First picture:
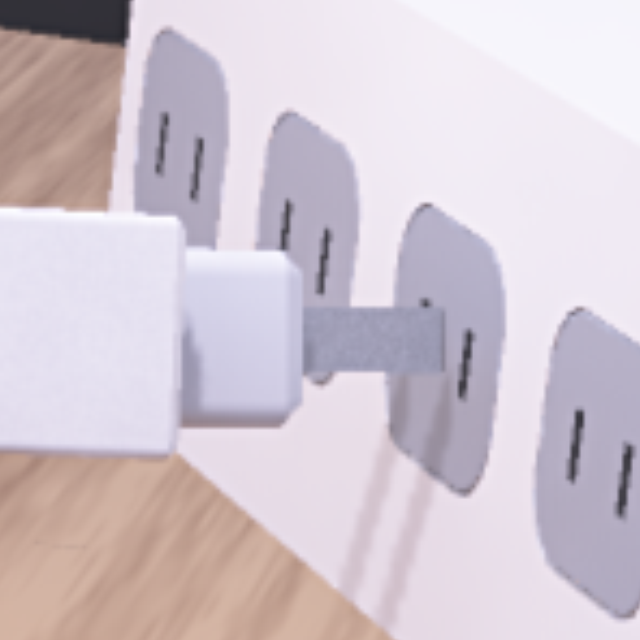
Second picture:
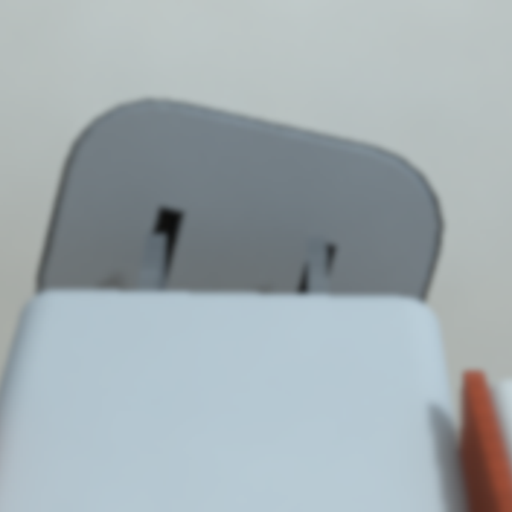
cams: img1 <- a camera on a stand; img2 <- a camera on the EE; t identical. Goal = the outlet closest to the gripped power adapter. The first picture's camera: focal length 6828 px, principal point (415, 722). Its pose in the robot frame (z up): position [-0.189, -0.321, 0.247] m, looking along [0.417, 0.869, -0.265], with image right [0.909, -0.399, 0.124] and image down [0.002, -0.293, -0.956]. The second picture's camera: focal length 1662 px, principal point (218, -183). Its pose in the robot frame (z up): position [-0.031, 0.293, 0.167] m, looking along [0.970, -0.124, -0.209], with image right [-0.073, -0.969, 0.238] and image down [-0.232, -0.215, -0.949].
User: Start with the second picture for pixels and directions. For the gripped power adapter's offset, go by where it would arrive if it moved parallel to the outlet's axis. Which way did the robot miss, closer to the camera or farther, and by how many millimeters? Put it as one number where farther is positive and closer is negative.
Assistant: -0.7 mm
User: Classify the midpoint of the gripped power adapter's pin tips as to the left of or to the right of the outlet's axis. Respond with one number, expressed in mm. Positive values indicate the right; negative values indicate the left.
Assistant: -0.2
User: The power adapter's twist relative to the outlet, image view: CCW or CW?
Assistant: CCW
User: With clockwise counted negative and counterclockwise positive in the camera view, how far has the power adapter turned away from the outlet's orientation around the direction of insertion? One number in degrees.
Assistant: +14°
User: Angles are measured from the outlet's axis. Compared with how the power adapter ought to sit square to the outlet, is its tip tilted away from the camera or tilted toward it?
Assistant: Toward it
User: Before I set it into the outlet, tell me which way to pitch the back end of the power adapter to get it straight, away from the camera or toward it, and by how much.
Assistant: Toward the camera by 2°
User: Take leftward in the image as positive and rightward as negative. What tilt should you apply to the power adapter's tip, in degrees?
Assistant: 2°
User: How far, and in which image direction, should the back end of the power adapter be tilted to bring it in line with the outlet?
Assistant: 2° to the right
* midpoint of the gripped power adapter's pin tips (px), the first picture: (422, 340)
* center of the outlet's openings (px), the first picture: (443, 349)
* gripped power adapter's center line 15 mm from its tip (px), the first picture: (274, 339)
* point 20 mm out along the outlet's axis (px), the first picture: (249, 340)
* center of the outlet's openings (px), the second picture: (238, 263)
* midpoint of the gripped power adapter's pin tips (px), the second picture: (236, 268)
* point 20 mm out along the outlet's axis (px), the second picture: (241, 400)
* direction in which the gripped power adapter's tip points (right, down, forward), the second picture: [0.04, -0.25, 0.97]
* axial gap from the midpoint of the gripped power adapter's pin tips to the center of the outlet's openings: 2.2 mm
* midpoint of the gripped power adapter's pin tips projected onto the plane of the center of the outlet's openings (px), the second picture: (236, 255)
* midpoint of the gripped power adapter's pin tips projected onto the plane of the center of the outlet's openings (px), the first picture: (443, 341)
